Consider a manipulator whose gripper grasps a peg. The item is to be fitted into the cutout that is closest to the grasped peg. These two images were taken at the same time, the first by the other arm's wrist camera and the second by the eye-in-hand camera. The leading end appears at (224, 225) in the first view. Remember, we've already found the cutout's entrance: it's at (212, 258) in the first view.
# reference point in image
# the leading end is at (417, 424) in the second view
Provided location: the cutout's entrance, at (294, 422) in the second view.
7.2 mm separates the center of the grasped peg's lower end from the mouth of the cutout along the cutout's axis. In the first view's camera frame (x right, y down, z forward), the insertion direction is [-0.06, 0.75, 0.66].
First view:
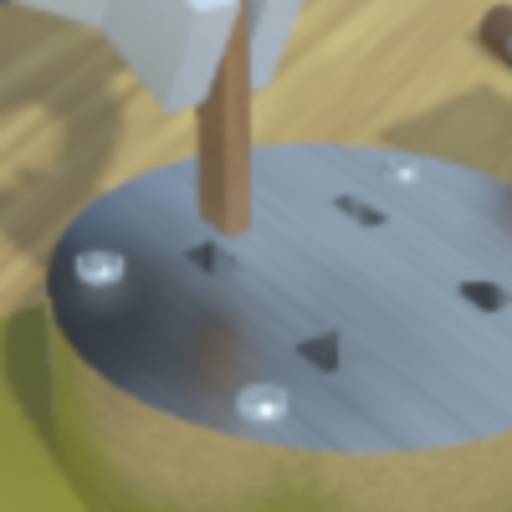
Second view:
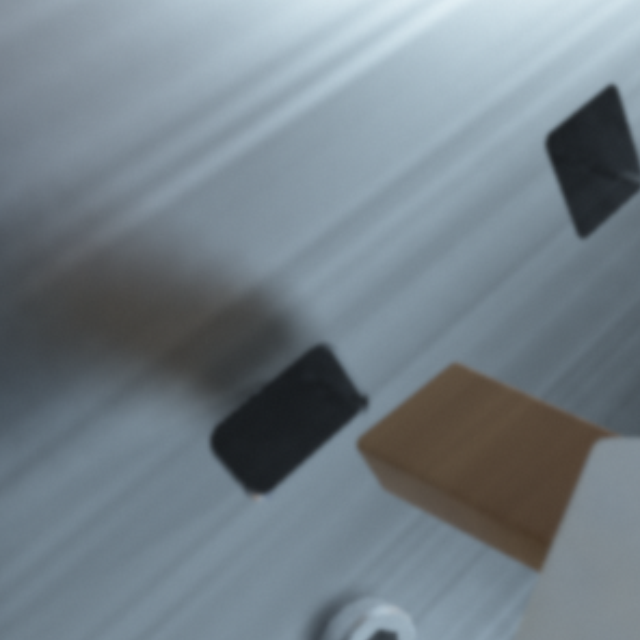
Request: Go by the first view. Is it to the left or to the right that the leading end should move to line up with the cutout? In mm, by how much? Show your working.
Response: Leading end at (224, 225), cutout at (212, 258)
Gap along the axis ≈ 7.2 mm
Pushed straight in, it lands at (223, 268)
Its miss has a component of 11.8 px to the right
Scale that way ≈ 6.75 px/mm
Offset = 11.8 / 6.75 = 1.7 mm
Final answer: left, 1.7 mm

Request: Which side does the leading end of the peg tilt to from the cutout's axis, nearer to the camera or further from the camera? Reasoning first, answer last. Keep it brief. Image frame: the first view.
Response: If it were straight, the peg would be seen about 60° from end-on
It's seen about 63° from end-on
Its rear end leans 63 - 60 = 3° further from the camera, so its leading end points nearer to the camera
Final answer: nearer

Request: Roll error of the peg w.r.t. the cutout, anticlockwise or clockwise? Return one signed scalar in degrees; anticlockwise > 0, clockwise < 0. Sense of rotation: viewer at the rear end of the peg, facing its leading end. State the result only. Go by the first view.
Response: -1

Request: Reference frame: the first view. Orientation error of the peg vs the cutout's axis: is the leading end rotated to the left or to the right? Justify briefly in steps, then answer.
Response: Leading end at (224, 225)
20 mm back along its center line: (222, 94)
If it were straight, that would be at (227, 97)
The difference has a component of 4.8 px to the left
At about 7.23 px/mm, that's 4.8 / 7.23 = 0.7 mm
Its rear end leans asin(0.7 / 20) = 2° that way, so its leading end points to the right
Final answer: right

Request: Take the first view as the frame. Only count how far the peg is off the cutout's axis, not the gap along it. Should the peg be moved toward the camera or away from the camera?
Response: away from the camera

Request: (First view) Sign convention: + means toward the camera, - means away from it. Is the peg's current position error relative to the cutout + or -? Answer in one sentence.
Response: The error is +.
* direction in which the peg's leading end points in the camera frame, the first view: [-0.03, 0.78, 0.63]
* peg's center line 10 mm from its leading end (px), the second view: (538, 483)
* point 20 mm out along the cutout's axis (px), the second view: (544, 531)
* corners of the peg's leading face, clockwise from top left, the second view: (356, 440), (450, 365), (473, 409), (384, 483)
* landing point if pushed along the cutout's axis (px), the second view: (335, 390)

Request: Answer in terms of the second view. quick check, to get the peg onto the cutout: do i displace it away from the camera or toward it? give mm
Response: toward the camera, 1.7 mm

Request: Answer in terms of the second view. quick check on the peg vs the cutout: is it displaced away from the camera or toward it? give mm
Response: away from the camera, 1.7 mm
